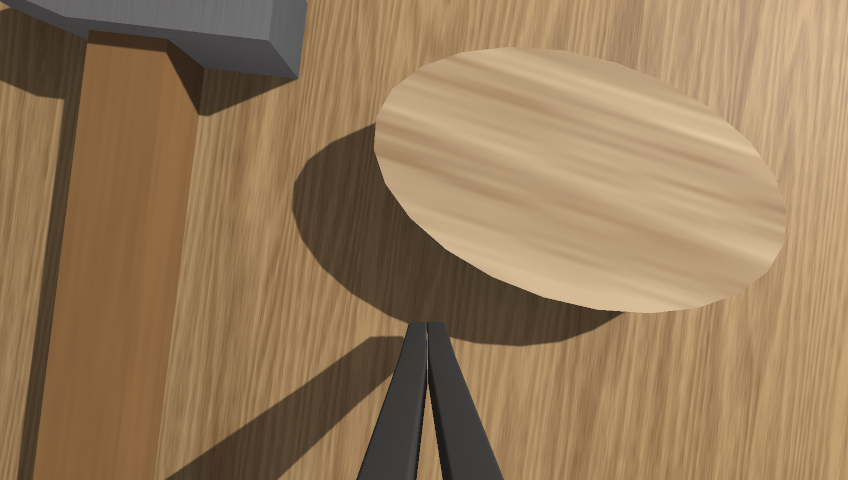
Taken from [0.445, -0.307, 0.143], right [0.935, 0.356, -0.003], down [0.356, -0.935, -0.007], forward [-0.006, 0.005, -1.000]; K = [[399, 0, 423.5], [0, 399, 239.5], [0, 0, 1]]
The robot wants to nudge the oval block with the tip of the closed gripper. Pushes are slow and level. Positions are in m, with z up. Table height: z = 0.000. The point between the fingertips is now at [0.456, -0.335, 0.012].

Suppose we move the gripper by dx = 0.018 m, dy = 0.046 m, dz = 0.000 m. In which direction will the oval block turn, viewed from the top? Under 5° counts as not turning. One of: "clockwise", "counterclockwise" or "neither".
neither

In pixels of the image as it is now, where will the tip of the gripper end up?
[528, 223]

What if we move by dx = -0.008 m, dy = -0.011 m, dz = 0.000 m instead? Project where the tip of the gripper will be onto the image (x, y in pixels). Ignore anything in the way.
[391, 356]
